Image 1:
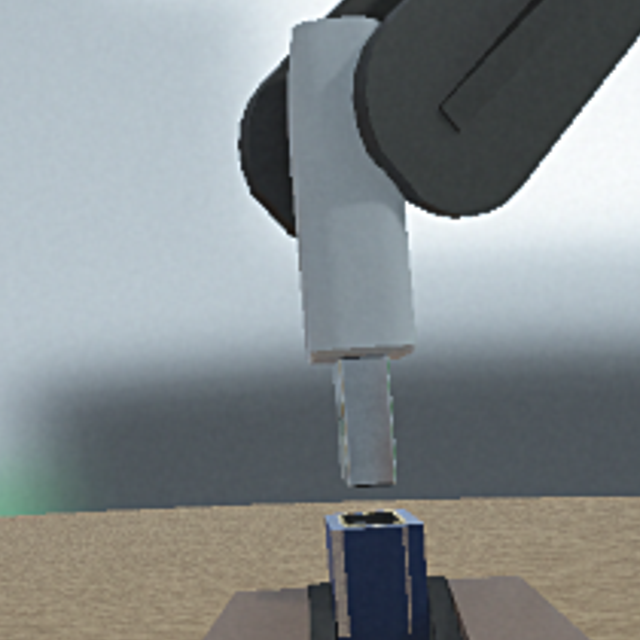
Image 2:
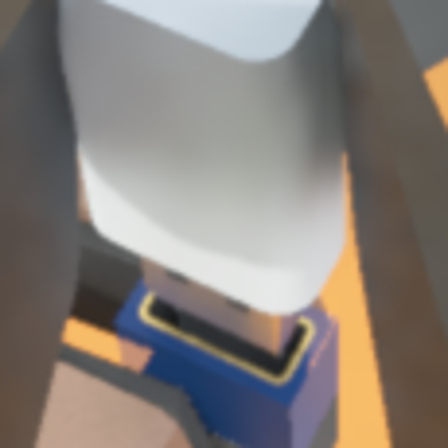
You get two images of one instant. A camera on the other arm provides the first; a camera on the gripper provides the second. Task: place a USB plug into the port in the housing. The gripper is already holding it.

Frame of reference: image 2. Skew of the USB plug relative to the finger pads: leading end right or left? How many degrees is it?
left, 1 degree

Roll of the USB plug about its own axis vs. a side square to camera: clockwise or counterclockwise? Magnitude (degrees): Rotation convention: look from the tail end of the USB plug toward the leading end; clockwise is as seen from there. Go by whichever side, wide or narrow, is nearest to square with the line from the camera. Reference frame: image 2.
clockwise, 34 degrees

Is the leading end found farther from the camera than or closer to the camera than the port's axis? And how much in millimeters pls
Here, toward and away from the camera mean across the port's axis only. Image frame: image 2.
0.0 mm

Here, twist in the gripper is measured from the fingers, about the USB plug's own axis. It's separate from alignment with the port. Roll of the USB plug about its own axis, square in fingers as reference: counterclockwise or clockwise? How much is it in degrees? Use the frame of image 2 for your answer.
clockwise, 32 degrees
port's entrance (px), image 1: (370, 518)
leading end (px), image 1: (368, 482)
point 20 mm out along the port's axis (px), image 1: (355, 312)
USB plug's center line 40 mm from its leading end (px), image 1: (336, 78)
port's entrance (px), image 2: (226, 320)
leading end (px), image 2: (224, 300)
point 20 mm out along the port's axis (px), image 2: (214, 195)
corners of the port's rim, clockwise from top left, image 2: (173, 262), (311, 327), (281, 381), (142, 314)
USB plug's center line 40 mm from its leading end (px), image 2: (196, 9)
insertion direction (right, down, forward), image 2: [0.01, 0.64, 0.77]
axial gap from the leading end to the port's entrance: 3.5 mm
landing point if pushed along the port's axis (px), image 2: (226, 320)
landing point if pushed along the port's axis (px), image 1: (370, 519)
